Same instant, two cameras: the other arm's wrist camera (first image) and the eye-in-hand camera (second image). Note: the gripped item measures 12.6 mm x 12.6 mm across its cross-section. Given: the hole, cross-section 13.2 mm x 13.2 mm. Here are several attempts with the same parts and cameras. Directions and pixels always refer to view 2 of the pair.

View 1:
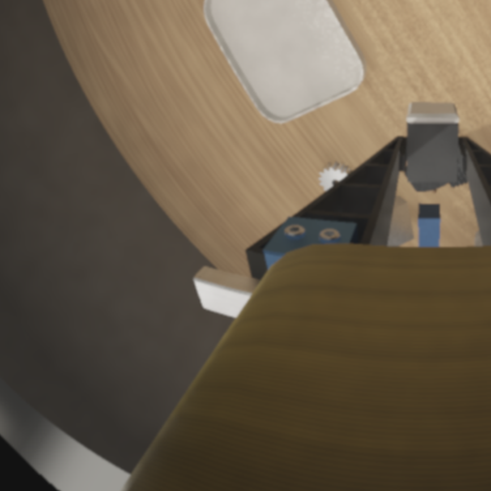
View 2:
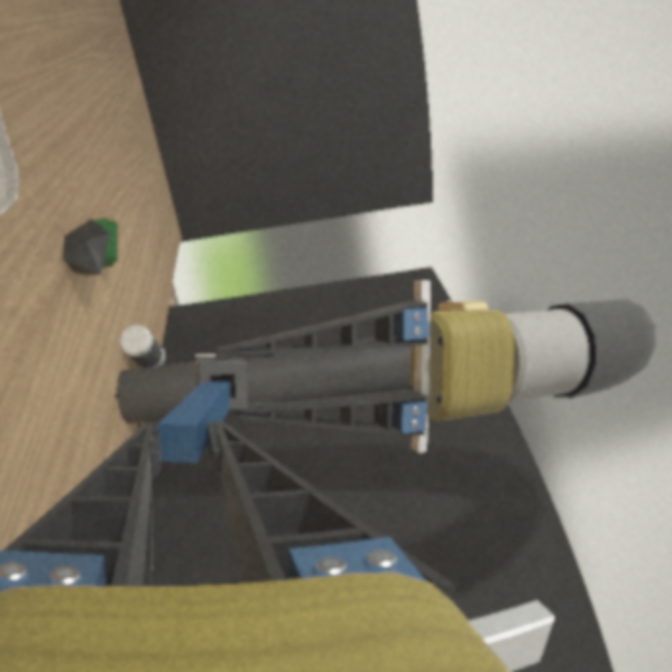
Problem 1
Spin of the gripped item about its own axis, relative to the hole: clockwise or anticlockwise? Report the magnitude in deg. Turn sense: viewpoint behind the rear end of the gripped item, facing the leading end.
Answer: 0°
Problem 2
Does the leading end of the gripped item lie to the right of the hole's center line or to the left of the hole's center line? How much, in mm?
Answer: Left, 6.1 mm
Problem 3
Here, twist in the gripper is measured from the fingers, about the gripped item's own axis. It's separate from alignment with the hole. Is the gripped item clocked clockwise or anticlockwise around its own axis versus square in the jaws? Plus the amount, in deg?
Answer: 0°
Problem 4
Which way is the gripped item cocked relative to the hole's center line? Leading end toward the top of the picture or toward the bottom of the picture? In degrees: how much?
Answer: 0°

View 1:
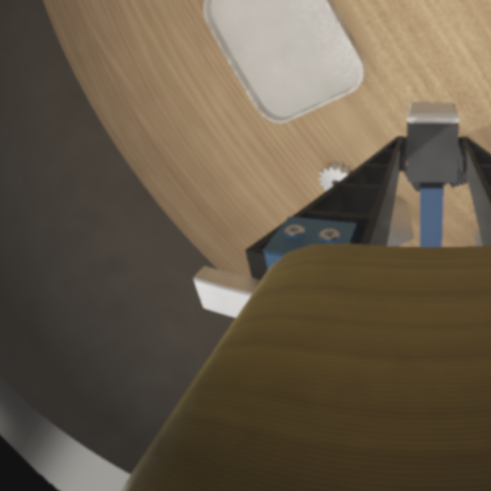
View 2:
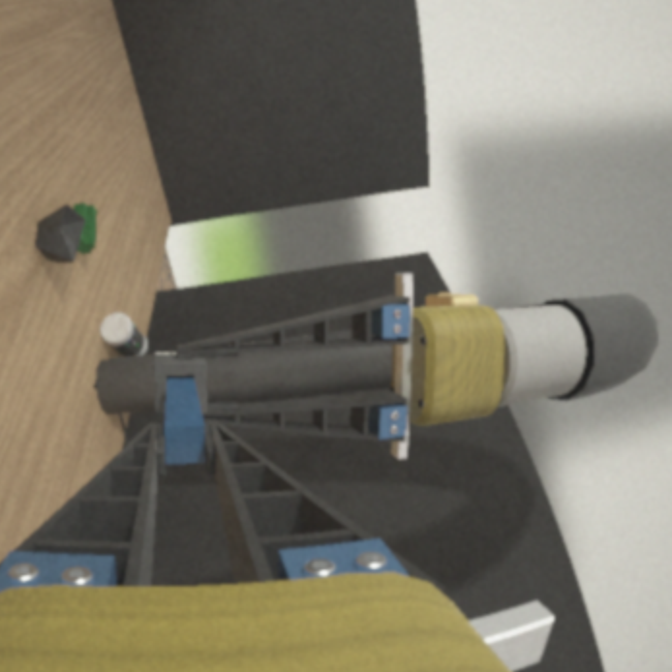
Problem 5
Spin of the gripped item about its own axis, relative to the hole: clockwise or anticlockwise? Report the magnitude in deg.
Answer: 0°
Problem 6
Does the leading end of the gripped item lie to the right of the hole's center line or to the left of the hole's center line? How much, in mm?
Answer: 0.0 mm
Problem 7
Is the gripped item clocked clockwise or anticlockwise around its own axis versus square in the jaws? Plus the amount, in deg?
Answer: 0°
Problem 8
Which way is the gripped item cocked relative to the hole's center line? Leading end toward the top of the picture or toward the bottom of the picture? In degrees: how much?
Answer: 0°

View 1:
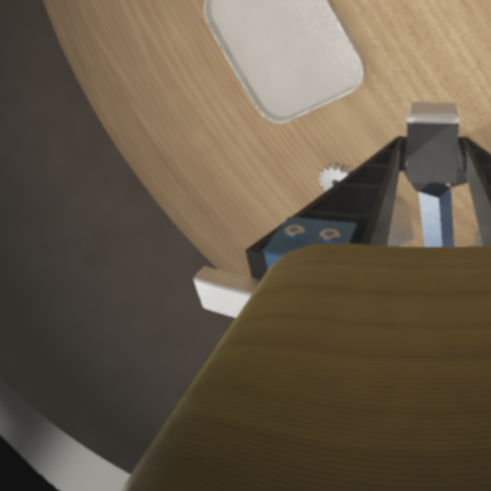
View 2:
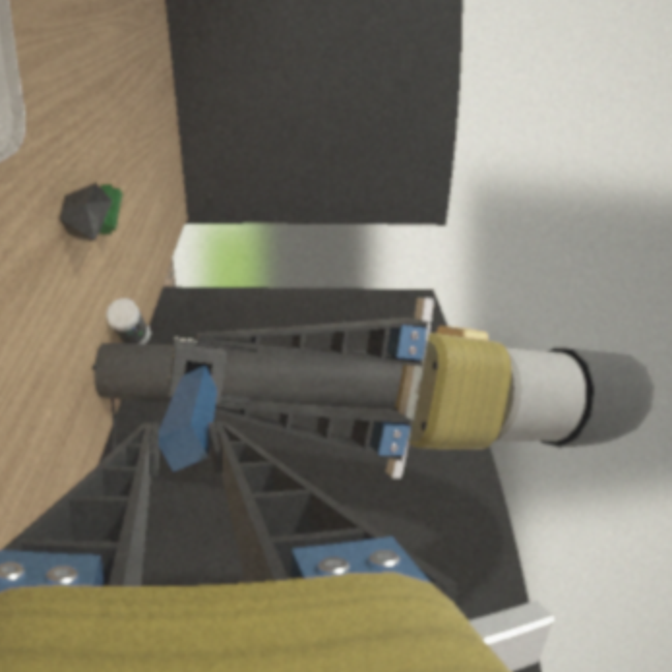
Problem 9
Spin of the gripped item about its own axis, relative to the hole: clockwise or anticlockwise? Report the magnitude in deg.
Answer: Anticlockwise, 35°
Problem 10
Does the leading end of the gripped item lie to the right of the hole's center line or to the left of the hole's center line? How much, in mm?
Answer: Right, 0.2 mm
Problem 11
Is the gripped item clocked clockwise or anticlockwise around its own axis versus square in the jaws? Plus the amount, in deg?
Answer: Anticlockwise, 26°
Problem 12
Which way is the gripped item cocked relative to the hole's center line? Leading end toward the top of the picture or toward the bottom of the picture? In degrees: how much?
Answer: Up, 4°

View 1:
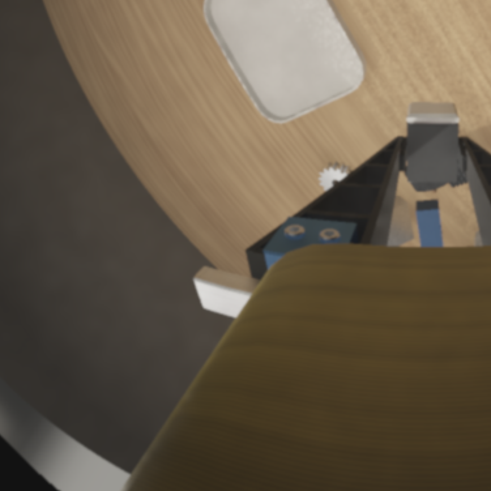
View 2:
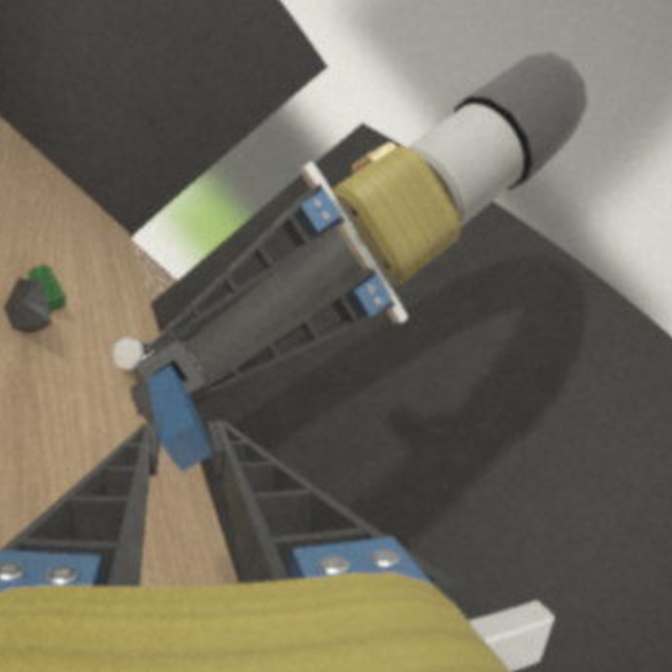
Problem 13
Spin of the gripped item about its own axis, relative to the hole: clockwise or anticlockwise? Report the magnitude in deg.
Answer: 0°
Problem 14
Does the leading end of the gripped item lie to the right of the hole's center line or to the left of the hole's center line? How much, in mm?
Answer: Left, 2.2 mm
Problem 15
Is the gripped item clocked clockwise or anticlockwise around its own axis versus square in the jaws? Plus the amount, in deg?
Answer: Anticlockwise, 31°
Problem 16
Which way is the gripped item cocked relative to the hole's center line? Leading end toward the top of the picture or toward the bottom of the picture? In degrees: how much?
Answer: Up, 4°

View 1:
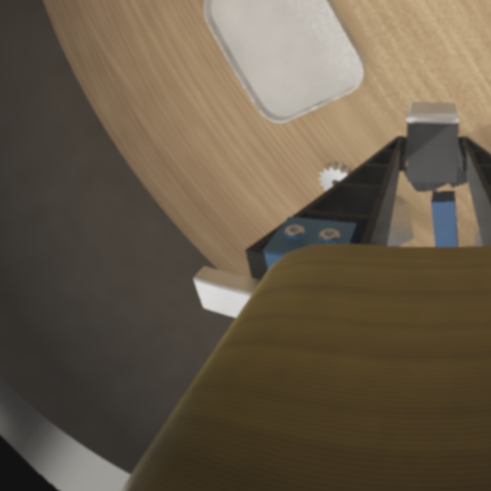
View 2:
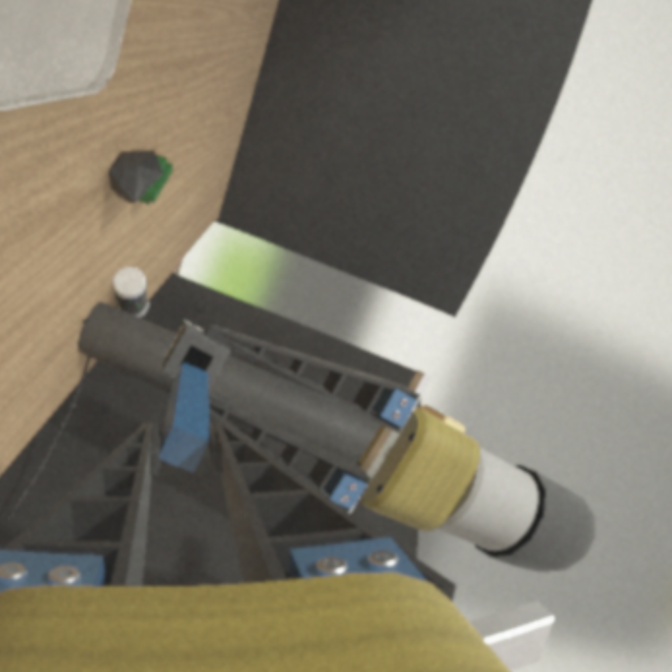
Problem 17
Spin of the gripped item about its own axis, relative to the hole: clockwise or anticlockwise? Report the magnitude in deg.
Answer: Anticlockwise, 5°
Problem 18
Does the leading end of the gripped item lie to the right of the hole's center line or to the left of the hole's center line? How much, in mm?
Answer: Left, 3.4 mm
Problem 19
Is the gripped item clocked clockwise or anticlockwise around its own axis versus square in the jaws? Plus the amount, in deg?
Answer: Clockwise, 25°
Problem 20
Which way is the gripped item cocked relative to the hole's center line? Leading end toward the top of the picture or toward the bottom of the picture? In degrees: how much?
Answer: Up, 4°

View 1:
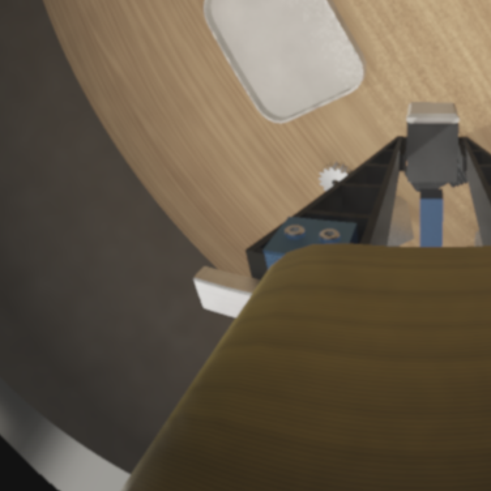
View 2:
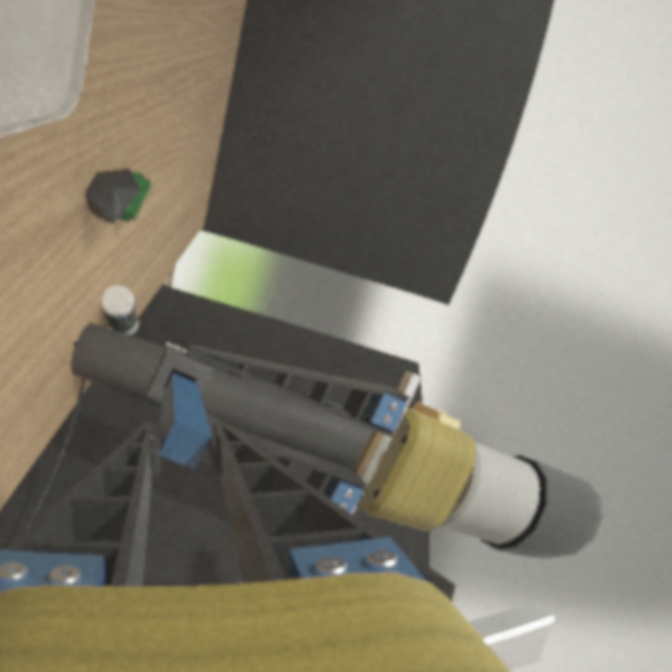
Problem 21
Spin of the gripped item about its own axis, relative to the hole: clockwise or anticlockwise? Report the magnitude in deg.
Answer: 0°
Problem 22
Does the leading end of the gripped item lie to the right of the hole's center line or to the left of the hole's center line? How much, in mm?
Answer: 0.0 mm
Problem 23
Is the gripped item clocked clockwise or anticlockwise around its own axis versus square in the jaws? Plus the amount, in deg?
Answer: Clockwise, 25°
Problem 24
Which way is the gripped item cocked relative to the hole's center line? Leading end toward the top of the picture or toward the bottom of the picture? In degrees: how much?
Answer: 0°
